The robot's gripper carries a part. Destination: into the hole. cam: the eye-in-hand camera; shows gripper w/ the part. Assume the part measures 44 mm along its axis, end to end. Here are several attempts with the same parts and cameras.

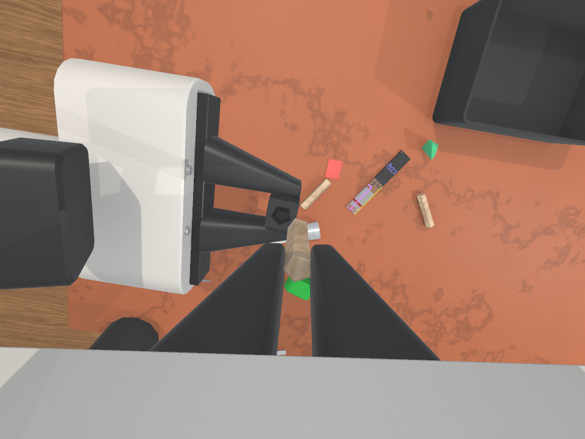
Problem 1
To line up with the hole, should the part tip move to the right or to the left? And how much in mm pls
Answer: 9.3 mm left
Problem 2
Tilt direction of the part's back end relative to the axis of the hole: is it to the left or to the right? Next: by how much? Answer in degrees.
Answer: 0.2 degrees right
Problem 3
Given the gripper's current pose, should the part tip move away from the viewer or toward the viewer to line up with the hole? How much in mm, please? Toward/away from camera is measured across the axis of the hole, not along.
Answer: 3.3 mm away
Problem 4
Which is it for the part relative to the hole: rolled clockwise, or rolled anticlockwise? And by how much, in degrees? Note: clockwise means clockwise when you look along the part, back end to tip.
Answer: 4.1 degrees clockwise
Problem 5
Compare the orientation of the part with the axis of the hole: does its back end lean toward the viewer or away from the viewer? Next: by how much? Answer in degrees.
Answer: 2.1 degrees toward
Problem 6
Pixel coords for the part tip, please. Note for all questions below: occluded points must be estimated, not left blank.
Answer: [298, 227]
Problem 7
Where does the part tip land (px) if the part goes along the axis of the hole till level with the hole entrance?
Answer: [298, 212]

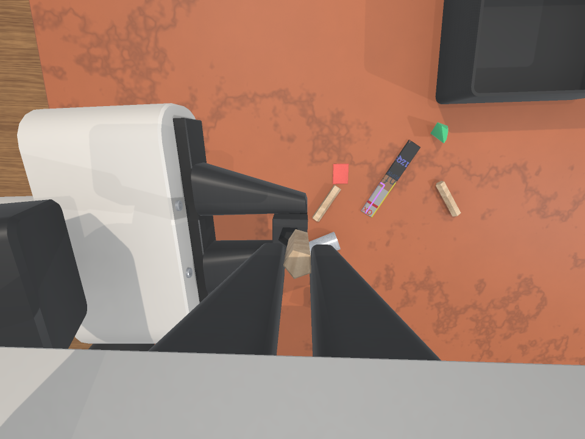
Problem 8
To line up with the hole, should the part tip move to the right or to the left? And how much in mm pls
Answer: 4.5 mm left
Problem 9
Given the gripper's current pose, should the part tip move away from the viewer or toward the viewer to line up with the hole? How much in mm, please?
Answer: 0.4 mm away
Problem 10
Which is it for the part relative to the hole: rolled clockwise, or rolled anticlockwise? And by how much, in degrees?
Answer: 14.0 degrees clockwise
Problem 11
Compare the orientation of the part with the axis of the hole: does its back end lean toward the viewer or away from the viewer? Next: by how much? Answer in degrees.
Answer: 8.7 degrees toward
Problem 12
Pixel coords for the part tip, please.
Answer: [299, 238]
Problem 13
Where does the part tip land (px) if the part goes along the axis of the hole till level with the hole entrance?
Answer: [299, 236]

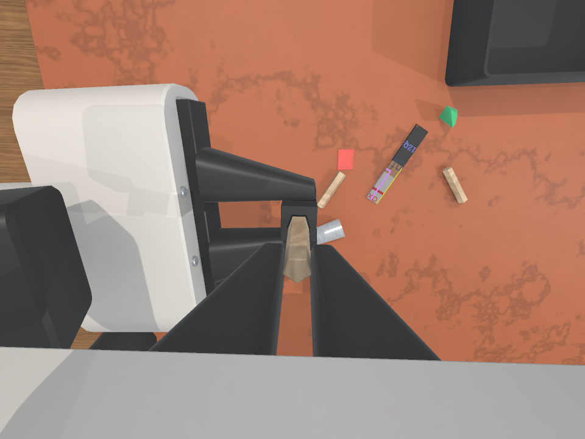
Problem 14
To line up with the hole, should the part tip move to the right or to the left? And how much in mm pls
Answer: 0.0 mm
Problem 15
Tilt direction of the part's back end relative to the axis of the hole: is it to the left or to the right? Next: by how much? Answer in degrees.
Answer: 0.0 degrees
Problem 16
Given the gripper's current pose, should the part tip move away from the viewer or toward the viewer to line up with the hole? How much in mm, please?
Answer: 0.0 mm
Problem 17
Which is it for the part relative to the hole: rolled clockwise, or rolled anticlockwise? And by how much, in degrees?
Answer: 0.0 degrees
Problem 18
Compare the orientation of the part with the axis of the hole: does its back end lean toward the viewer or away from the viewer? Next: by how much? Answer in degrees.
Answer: 0.0 degrees
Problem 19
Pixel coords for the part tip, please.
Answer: [298, 224]
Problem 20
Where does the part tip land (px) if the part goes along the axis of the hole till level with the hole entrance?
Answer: [298, 224]
